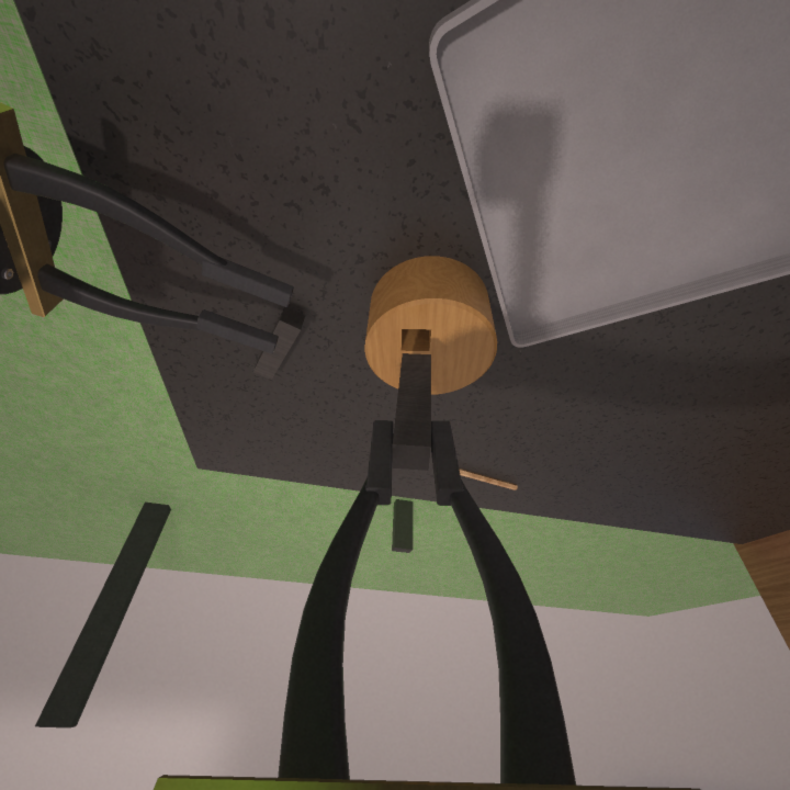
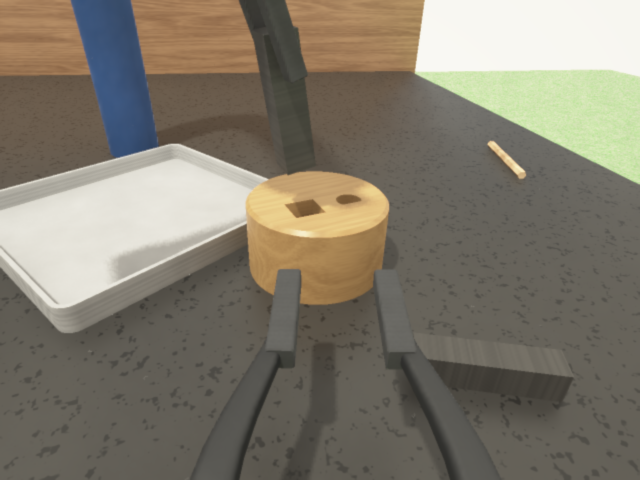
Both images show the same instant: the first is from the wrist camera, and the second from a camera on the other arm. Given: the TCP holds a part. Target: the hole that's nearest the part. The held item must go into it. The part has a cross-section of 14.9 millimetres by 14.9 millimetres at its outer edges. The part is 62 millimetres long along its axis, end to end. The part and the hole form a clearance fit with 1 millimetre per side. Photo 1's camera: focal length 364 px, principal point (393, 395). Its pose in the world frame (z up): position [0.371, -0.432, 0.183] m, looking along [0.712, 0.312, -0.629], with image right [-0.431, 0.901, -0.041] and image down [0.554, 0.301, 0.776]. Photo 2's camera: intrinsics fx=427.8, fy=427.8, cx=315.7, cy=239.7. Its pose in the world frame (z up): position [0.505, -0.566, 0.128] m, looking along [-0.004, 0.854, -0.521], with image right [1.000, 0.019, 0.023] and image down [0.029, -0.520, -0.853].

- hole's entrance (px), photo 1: (415, 340)
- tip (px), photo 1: (416, 365)
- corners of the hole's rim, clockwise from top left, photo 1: (401, 328), (431, 329), (429, 351), (401, 350)
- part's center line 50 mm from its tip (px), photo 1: (412, 435)
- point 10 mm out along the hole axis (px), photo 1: (415, 352)
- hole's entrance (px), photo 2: (304, 208)
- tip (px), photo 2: (296, 165)
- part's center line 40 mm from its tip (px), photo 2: (283, 83)
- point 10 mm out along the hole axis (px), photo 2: (305, 190)
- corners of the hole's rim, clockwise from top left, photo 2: (284, 204), (312, 199), (326, 212), (296, 218)
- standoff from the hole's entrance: 24.9 mm
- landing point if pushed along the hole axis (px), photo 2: (296, 209)
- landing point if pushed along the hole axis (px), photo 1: (416, 334)

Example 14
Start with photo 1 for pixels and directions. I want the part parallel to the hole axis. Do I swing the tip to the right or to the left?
left

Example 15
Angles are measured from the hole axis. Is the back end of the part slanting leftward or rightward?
It slants leftward.

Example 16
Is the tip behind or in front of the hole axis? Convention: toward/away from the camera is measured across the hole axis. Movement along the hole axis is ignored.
in front

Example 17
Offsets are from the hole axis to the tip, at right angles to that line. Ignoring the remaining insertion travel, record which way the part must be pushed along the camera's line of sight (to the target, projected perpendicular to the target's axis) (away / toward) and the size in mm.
Away, 4.9 mm

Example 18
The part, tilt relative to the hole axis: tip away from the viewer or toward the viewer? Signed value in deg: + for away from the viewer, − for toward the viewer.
10

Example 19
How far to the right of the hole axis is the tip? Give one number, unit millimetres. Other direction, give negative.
0.2

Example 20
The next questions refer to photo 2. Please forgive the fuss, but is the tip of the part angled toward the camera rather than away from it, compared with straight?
No

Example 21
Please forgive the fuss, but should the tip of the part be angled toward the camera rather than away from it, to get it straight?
Yes
